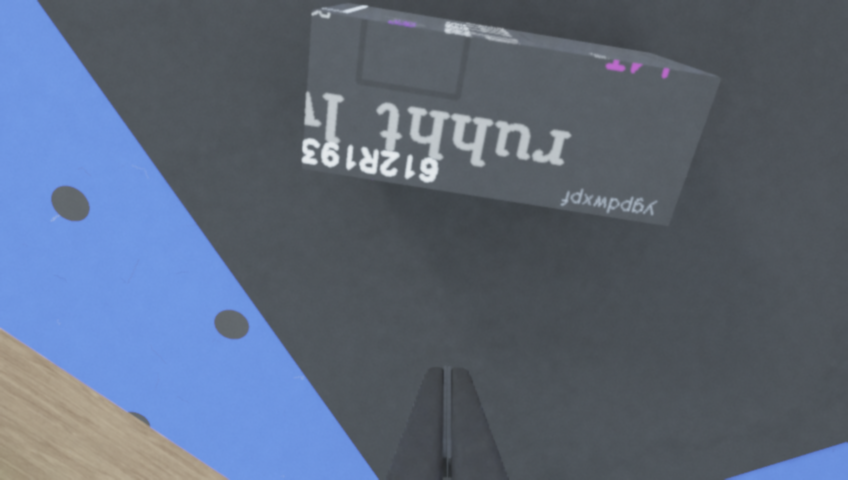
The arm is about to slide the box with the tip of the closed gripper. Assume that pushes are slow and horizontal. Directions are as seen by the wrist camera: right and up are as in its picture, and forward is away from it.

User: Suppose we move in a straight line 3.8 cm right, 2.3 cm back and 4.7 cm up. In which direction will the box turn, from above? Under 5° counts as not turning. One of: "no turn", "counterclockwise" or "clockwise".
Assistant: counterclockwise
